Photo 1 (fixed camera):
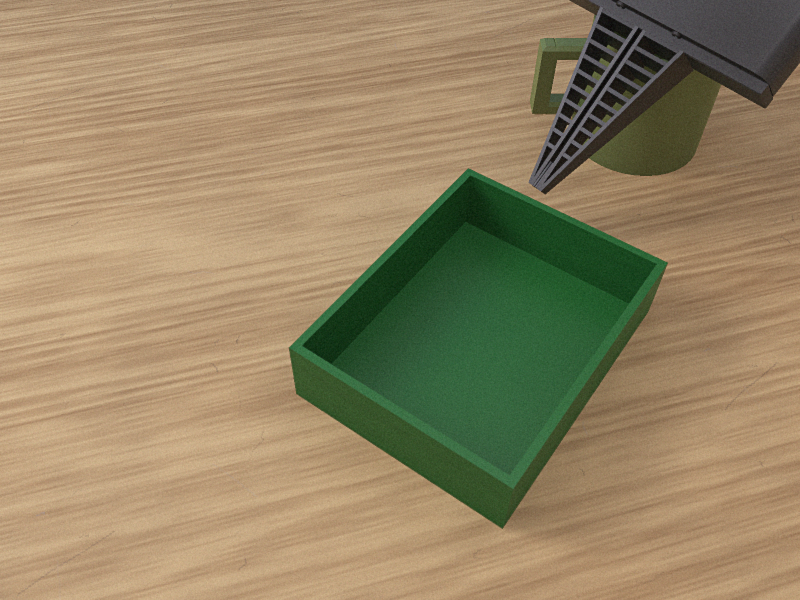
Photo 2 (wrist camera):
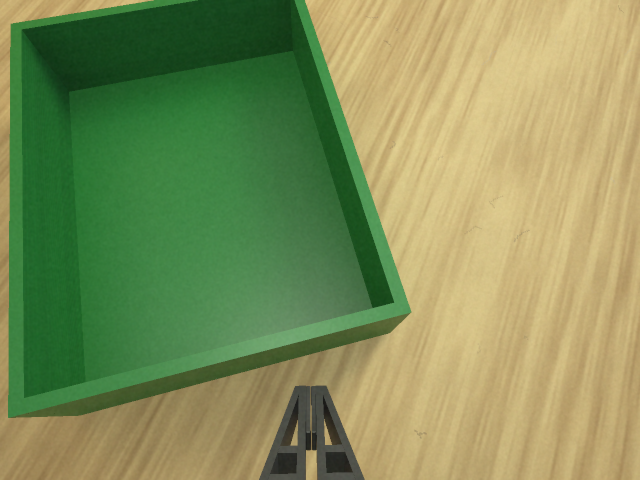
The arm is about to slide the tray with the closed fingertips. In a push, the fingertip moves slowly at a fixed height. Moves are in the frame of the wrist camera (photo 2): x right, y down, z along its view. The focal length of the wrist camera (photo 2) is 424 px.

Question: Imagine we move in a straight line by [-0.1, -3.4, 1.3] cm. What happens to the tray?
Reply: It slides, and turns counterclockwise by about 10° (seen from above).

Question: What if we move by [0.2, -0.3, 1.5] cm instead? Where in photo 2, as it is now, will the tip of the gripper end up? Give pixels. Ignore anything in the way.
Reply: [316, 366]

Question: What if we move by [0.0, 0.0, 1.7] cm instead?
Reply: [311, 376]

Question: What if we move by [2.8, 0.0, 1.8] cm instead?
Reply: [397, 375]

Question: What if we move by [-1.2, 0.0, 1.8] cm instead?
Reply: [275, 374]

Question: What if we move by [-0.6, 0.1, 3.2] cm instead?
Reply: [295, 365]
